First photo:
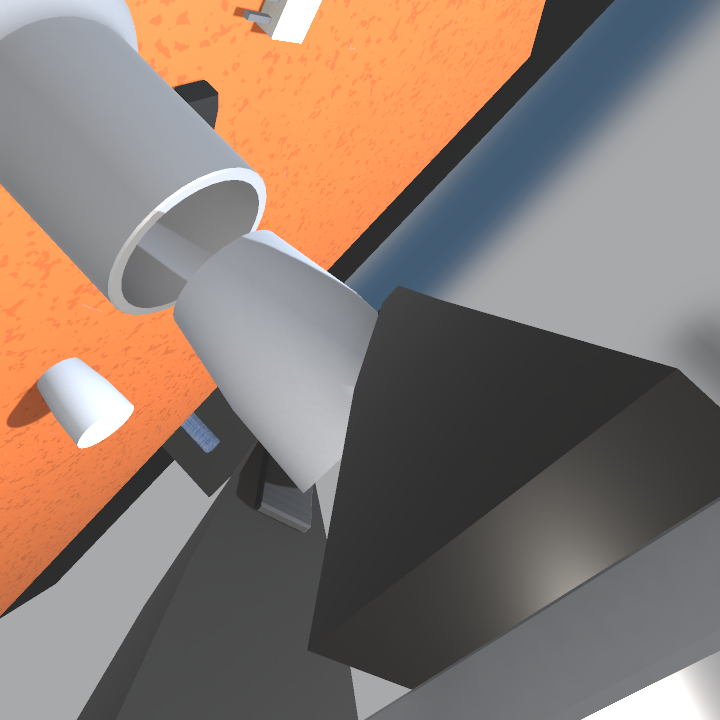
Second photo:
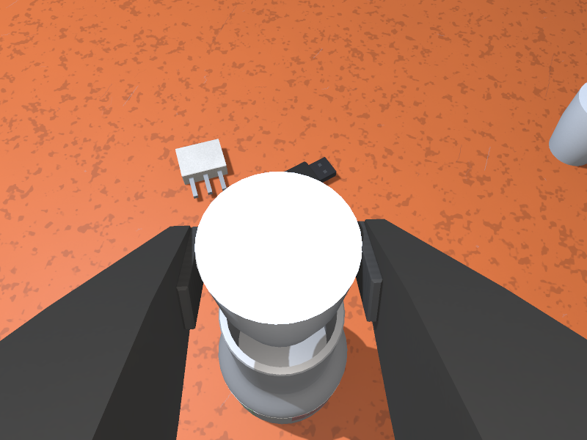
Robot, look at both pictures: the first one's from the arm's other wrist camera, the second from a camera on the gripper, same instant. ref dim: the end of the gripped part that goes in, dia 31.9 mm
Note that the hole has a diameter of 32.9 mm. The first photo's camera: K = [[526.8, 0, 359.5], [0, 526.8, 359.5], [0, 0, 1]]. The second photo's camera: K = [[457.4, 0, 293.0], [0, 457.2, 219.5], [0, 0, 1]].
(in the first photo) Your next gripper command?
It's lined up and straight, so guide it straight in.
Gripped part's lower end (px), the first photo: (227, 279)
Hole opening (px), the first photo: (195, 247)
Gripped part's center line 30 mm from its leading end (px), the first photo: (334, 391)
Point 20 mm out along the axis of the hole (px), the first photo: (264, 319)
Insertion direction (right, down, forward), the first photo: [-0.70, -0.71, 0.09]
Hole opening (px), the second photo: (281, 310)
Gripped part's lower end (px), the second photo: (280, 300)
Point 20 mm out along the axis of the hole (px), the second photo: (281, 287)
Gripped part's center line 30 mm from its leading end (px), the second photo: (279, 259)
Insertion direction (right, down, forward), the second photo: [-0.01, 0.46, 0.89]
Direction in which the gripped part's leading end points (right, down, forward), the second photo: [-0.01, 0.46, 0.89]
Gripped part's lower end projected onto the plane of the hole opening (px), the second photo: (281, 310)
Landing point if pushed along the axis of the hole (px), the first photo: (195, 246)
